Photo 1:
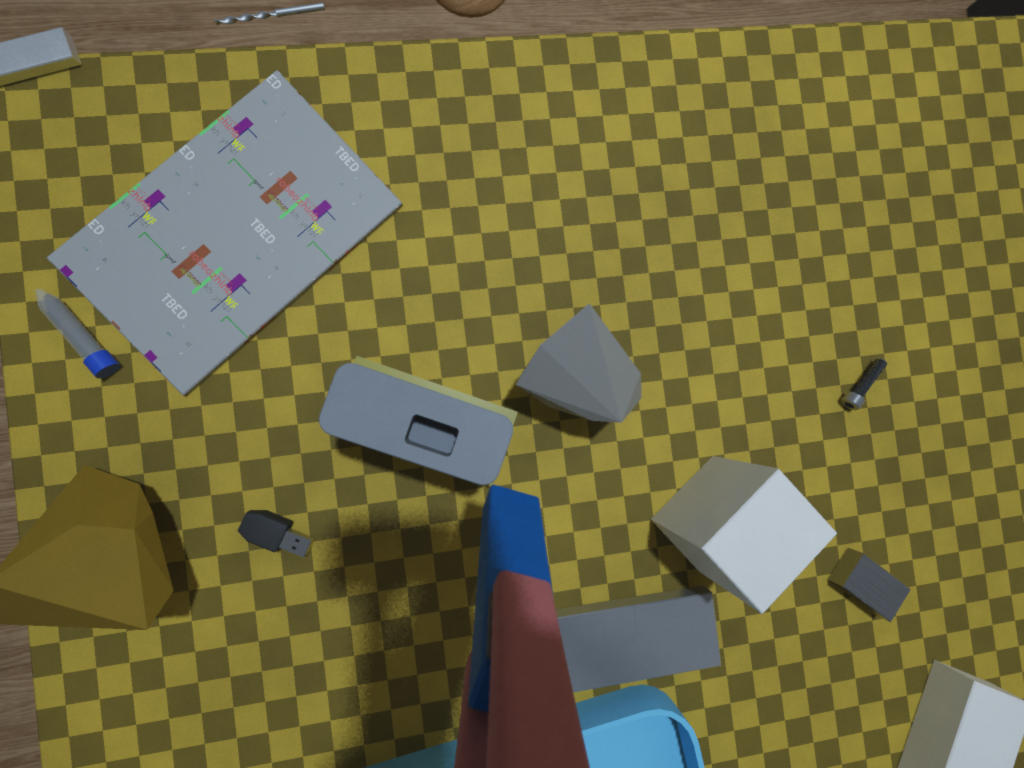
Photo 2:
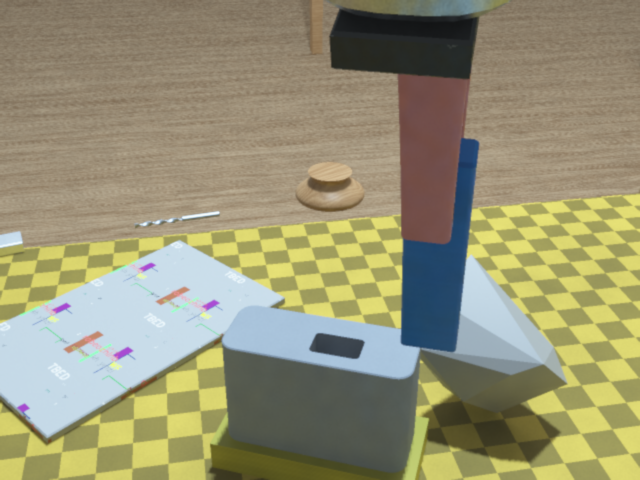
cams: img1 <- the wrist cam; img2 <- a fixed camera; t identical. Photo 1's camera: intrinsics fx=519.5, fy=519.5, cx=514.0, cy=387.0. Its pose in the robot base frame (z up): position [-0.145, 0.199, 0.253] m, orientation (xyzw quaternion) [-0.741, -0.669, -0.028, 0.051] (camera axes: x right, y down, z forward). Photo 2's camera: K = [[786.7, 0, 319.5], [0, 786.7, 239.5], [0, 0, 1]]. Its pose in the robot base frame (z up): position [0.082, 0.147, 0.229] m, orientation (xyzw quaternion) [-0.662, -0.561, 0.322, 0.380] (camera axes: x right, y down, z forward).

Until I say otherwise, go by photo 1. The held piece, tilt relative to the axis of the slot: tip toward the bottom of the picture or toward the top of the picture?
up
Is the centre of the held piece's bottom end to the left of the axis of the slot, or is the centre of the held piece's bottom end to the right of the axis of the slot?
right
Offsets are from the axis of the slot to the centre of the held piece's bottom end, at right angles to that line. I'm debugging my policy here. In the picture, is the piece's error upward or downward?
Downward
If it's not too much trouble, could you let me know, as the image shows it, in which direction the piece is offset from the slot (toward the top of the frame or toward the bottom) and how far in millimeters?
Toward the bottom of the frame, 21.9 mm
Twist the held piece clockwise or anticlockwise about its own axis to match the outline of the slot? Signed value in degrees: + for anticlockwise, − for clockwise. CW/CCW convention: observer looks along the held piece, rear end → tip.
-2.5
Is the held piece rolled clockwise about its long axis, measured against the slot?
no
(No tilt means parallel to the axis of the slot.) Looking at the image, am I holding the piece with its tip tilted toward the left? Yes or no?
No
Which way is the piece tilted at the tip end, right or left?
Right
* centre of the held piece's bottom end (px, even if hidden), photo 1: (510, 503)
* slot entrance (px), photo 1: (431, 435)
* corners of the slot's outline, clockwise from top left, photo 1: (413, 413), (460, 429), (449, 457), (403, 442)
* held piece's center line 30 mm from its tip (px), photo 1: (512, 553)
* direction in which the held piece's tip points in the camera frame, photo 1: [-0.02, -0.26, 0.97]
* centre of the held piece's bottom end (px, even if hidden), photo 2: (429, 336)
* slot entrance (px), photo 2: (337, 345)
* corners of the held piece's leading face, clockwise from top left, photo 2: (407, 322), (455, 329), (452, 351), (403, 344)
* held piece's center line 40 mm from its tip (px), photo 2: (435, 254)
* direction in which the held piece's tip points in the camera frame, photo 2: [0.06, 0.67, 0.74]
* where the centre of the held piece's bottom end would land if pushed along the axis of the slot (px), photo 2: (425, 383)
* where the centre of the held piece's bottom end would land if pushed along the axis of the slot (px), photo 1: (505, 493)
